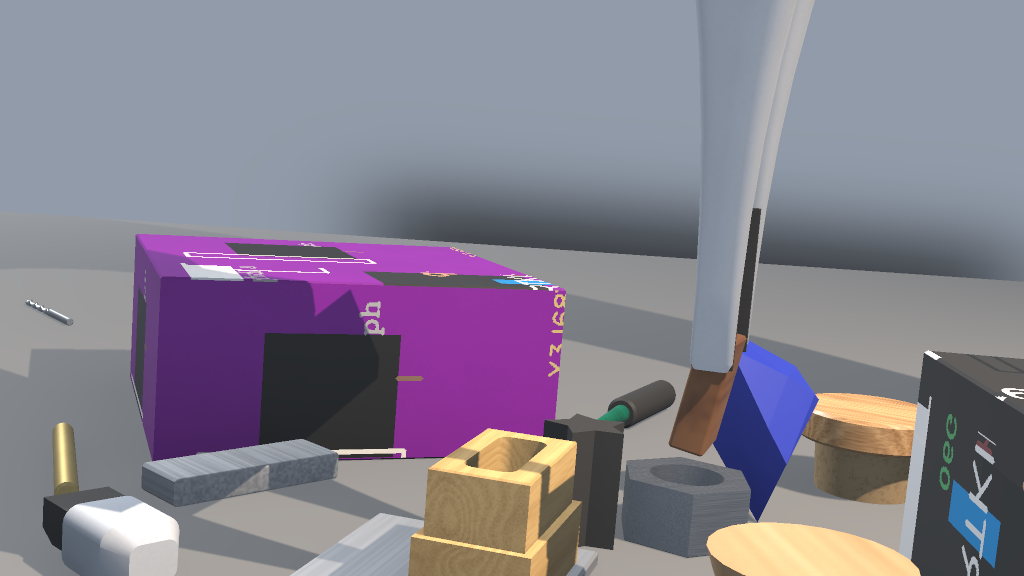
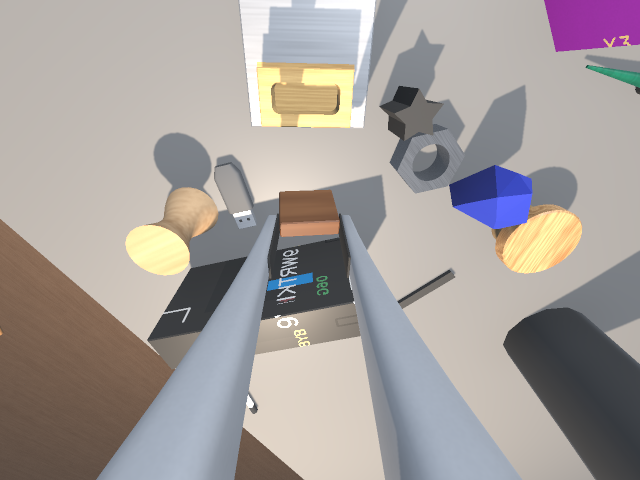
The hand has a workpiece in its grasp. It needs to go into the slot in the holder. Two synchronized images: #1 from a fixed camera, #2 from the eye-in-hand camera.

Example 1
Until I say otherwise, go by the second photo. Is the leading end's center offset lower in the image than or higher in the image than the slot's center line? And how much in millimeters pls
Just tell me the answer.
Lower, 40.8 mm

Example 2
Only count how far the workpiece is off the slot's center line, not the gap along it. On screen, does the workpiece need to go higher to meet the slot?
Yes

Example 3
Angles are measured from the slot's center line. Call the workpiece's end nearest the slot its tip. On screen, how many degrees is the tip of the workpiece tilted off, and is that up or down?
10°, up

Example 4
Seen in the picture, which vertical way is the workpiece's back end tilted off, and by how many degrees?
Down, 10°

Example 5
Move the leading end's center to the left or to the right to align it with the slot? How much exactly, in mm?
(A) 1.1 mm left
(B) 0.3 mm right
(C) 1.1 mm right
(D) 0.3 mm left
C

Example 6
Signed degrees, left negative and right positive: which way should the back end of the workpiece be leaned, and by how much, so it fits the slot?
-5°

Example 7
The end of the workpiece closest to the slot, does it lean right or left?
It leans left.
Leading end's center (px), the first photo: [692, 443]
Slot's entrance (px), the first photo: [507, 453]
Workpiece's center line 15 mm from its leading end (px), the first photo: [712, 376]
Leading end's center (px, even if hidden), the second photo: [305, 196]
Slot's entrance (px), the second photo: [305, 99]
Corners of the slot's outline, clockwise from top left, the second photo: [270, 82], [340, 83], [339, 115], [272, 113]
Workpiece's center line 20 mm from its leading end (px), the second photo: [309, 222]
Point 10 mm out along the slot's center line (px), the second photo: [305, 101]
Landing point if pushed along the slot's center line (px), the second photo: [305, 190]
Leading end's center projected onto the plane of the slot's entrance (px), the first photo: [688, 482]
